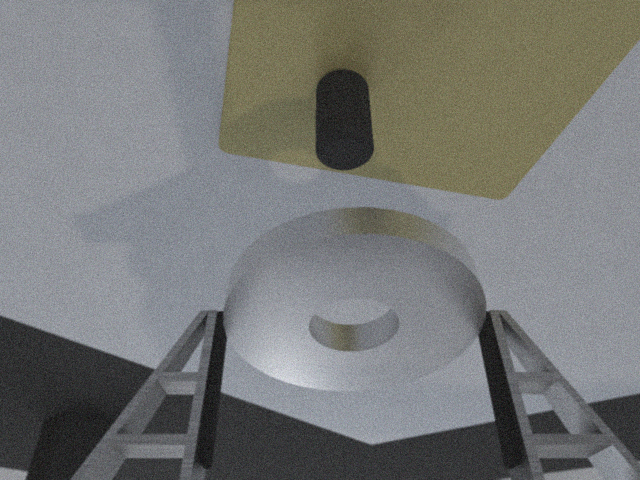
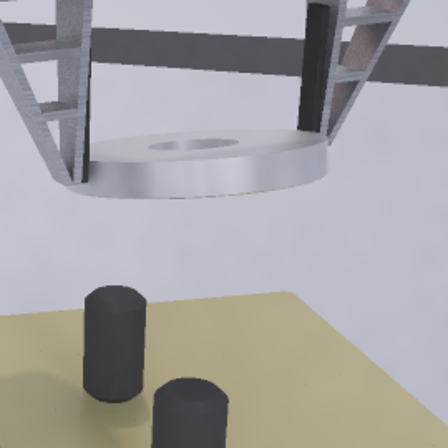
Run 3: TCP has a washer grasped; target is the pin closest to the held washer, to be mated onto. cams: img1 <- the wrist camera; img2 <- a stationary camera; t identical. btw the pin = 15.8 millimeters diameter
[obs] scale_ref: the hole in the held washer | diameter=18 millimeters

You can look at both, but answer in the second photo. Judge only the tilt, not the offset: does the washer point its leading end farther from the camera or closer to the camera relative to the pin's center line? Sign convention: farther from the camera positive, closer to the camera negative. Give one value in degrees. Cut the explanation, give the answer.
-8

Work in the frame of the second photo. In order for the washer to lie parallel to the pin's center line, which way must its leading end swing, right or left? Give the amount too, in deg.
5 degrees left

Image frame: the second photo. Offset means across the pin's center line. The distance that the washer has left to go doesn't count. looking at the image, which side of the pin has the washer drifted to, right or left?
left

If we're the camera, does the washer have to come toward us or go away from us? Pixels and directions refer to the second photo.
toward us

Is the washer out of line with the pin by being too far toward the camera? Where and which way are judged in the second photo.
No

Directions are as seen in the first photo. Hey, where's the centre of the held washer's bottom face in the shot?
x=351, y=299

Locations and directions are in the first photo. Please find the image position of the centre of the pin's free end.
x=344, y=155

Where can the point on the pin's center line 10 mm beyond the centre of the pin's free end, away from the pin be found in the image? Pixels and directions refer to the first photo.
x=346, y=183

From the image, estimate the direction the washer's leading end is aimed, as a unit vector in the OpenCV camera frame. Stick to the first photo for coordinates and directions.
[-0.01, -0.70, 0.71]

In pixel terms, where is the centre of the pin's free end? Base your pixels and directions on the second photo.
x=191, y=389

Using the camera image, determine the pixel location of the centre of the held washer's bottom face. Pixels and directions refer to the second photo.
x=193, y=178

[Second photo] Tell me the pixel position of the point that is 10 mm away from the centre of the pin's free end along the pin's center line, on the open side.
x=193, y=346

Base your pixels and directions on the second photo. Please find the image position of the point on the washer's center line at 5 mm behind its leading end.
x=193, y=153

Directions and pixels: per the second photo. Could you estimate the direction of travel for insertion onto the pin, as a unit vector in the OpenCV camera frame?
[0.03, 0.92, 0.39]

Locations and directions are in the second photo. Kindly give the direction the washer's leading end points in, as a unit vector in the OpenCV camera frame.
[0.08, 0.97, 0.24]

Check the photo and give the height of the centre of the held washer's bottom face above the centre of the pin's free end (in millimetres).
45.5

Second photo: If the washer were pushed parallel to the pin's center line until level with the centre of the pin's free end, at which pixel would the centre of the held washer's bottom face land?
x=183, y=383

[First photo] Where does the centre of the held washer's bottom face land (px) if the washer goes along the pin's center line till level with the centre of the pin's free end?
x=345, y=146
